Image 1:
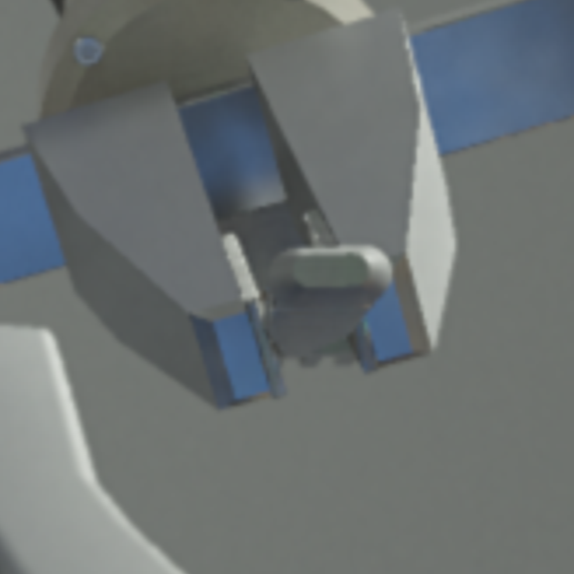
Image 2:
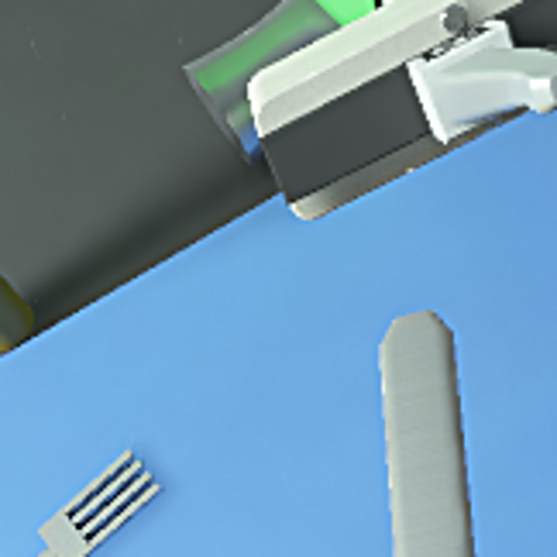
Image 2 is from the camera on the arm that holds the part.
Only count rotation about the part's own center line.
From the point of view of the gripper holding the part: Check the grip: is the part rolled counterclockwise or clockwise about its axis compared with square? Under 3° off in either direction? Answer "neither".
Counterclockwise
